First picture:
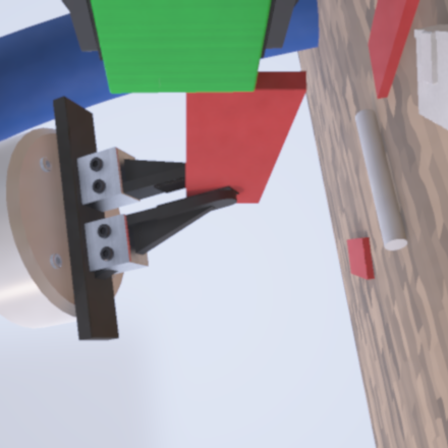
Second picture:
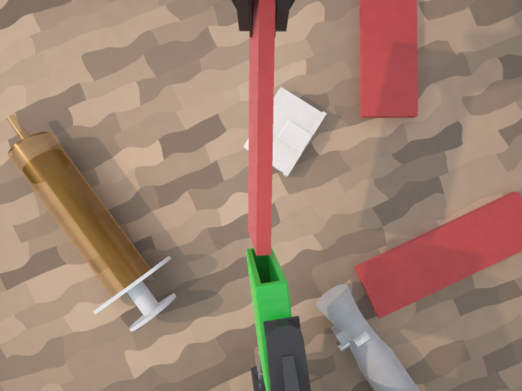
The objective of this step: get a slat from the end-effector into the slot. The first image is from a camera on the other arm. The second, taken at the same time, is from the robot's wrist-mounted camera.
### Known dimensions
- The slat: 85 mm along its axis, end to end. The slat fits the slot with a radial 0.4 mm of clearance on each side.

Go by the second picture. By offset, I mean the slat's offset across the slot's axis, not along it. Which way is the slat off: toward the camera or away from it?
Away from the camera, 13.6 mm.
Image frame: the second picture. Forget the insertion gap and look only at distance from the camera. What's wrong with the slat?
Too far from the camera.
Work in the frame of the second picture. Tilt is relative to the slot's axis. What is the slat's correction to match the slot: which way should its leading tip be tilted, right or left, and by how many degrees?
Right, 7 degrees
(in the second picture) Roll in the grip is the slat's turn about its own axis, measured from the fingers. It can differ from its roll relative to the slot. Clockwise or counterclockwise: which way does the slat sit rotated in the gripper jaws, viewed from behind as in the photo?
Counterclockwise
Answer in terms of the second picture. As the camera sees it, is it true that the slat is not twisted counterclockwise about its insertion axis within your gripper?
No
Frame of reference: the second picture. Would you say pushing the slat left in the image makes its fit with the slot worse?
Yes
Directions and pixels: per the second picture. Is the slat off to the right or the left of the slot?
It's off to the left.
